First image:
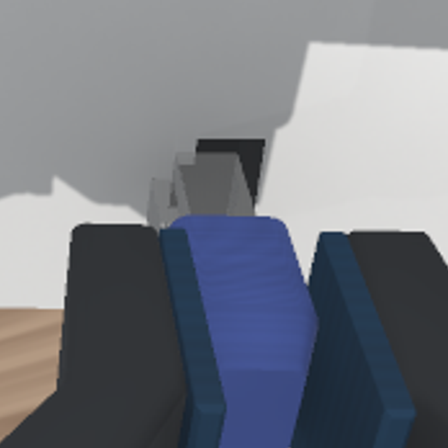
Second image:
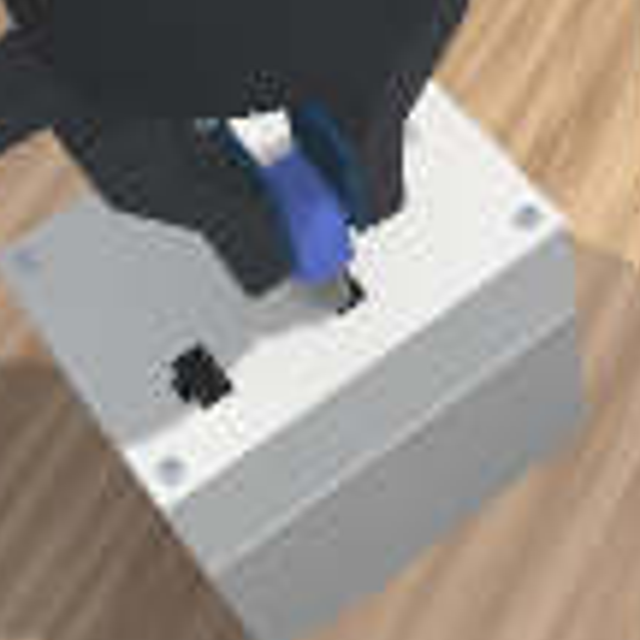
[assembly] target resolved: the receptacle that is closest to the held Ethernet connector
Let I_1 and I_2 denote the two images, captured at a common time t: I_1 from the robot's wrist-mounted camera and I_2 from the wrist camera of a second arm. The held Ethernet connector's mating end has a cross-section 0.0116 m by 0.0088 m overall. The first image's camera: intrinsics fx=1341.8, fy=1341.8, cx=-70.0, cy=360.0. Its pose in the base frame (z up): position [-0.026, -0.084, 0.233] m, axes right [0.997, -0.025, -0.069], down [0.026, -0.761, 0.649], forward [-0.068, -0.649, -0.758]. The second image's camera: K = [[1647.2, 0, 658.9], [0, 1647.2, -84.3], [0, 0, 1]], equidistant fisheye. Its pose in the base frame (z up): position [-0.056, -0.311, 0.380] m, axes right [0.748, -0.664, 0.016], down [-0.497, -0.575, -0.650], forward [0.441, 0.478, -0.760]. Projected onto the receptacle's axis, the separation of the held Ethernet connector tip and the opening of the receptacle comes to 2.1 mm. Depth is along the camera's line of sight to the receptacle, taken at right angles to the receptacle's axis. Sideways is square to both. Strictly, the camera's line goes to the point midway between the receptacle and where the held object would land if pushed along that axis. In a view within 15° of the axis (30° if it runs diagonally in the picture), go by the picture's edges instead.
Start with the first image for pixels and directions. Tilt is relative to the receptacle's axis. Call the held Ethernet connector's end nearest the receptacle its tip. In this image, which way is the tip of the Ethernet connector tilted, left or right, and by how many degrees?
Left, 3 degrees
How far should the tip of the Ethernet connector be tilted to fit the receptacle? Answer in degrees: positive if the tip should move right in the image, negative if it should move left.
+3°
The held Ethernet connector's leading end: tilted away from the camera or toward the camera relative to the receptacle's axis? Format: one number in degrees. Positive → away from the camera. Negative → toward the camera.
1
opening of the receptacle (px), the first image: (224, 187)
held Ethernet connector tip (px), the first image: (198, 197)
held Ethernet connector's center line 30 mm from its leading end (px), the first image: (241, 369)
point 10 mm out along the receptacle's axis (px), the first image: (233, 239)
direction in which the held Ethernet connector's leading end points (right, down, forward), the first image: [0.02, -0.62, 0.78]
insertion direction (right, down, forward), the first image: [0.07, -0.65, 0.76]
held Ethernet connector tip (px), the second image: (320, 288)
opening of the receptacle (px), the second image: (335, 284)
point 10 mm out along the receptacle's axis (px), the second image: (327, 259)
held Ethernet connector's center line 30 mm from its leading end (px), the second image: (297, 199)
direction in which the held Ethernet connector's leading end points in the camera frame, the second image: [-0.03, 0.69, 0.72]
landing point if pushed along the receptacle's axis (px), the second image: (322, 293)
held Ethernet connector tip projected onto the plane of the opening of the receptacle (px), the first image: (197, 187)
